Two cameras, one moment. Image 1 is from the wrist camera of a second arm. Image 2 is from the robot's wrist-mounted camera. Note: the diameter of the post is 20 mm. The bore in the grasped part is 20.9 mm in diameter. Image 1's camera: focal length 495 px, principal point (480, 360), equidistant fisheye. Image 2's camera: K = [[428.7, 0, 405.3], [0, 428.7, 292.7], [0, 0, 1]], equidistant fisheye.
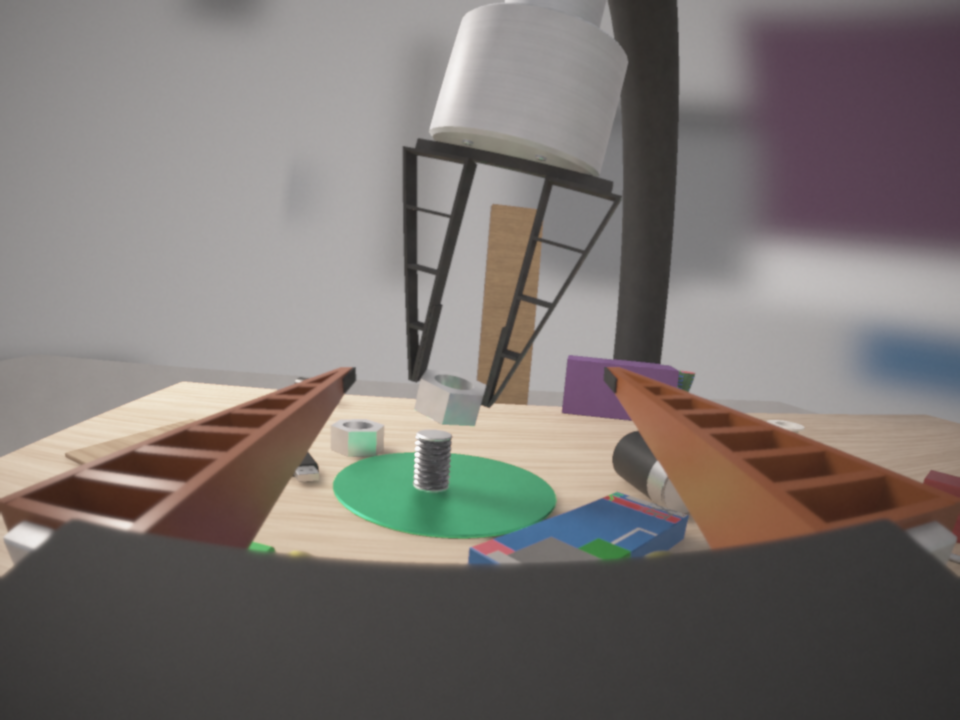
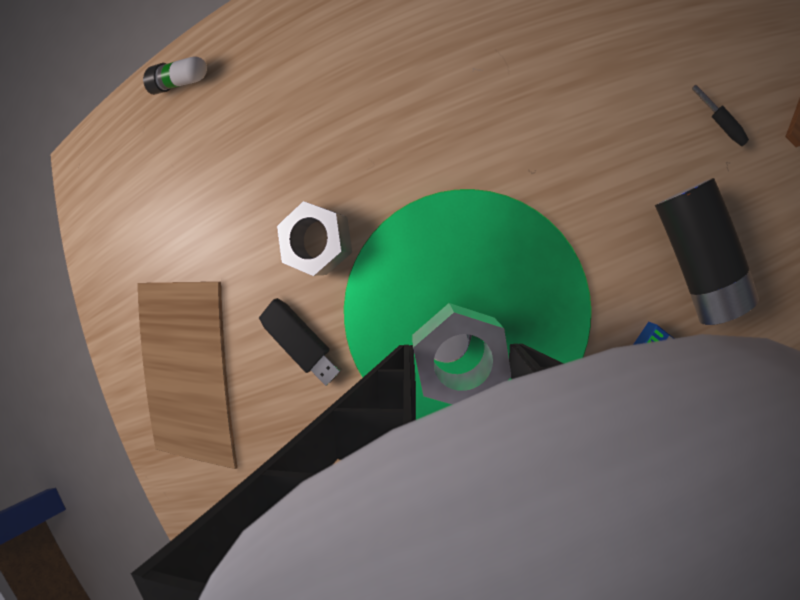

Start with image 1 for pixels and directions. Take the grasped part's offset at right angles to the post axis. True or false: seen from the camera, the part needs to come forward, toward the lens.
False
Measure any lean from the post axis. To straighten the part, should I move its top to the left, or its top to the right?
Top to the left
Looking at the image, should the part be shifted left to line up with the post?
Yes
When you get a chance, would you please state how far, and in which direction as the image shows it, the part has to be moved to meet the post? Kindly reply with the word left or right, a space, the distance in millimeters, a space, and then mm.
left 5.6 mm
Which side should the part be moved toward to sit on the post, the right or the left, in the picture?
left
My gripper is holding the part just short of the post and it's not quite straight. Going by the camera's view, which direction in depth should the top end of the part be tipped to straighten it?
Away from the camera
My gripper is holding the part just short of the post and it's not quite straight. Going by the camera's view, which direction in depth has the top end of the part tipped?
Toward the camera
